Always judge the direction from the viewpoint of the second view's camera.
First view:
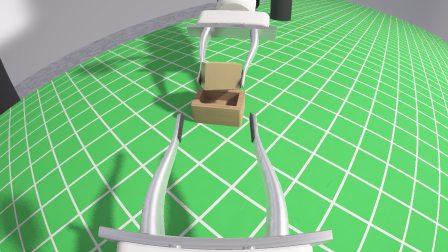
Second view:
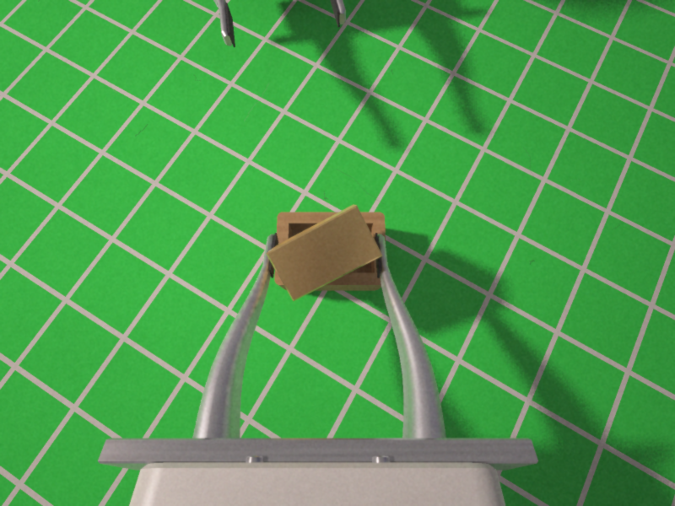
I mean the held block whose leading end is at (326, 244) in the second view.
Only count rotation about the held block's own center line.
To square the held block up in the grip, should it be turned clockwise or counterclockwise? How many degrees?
28° clockwise
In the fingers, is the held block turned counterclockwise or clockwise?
counterclockwise
